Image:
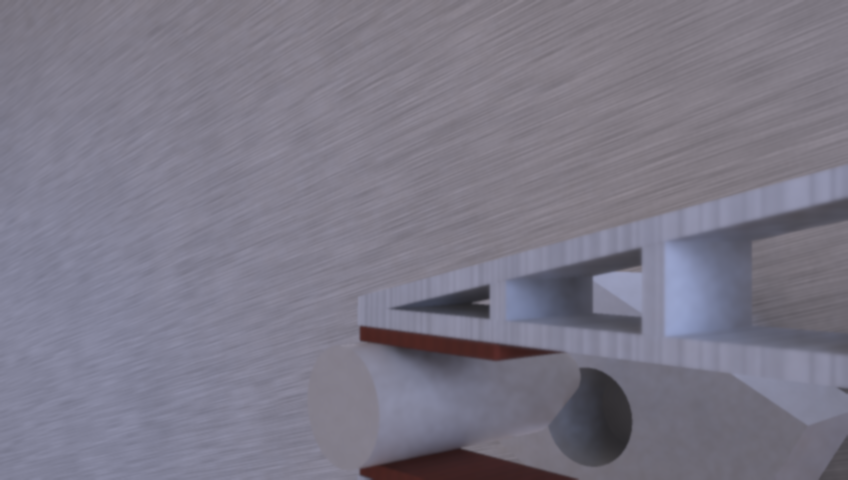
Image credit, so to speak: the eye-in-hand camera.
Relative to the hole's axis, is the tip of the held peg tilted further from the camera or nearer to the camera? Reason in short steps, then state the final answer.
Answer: Tip at (563, 374)
30 mm back along its center line: (427, 394)
If it were straight, that would be at (450, 389)
The difference has a component of 24.7 px further from the camera
At about 5.31 px/mm, that's 24.7 / 5.31 = 4.7 mm
Its tail end leans asin(4.7 / 30) = 9° that way, so its tip points nearer to the camera
Final answer: nearer

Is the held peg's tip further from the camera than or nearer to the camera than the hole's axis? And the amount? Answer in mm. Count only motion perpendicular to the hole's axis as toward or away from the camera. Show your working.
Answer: Tip at (563, 374), hole at (587, 416)
Gap along the axis ≈ 8.9 mm
Pushed straight in, it lands at (591, 370)
Its miss has a component of 12.4 px nearer to the camera
Scale that way ≈ 4.97 px/mm
Offset = 12.4 / 4.97 = 2.5 mm
Final answer: nearer, 2.5 mm

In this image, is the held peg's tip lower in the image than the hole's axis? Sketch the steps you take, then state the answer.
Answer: Tip at (563, 374), hole at (587, 416)
Gap along the axis ≈ 8.9 mm
Pushed straight in, it lands at (591, 370)
Its miss has a component of 44.8 px toward the top of the picture
Scale that way ≈ 5.87 px/mm
Offset = 44.8 / 5.87 = 7.6 mm
Final answer: no
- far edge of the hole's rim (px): (547, 422)
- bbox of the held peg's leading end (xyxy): [547, 353, 580, 395]
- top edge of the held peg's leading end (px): (559, 353)
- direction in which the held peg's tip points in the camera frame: [0.77, 0.00, 0.64]
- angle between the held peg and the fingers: 90 deg
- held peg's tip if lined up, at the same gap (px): (560, 422)
